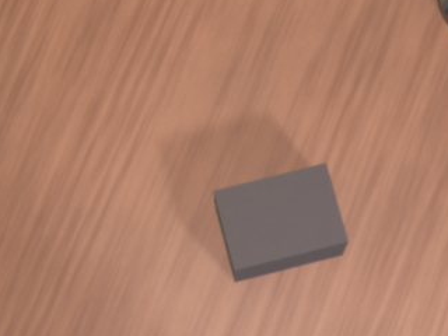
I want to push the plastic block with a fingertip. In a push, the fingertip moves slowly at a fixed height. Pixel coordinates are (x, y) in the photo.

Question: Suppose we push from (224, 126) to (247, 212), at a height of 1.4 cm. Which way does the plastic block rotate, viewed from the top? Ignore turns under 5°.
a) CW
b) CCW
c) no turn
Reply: b
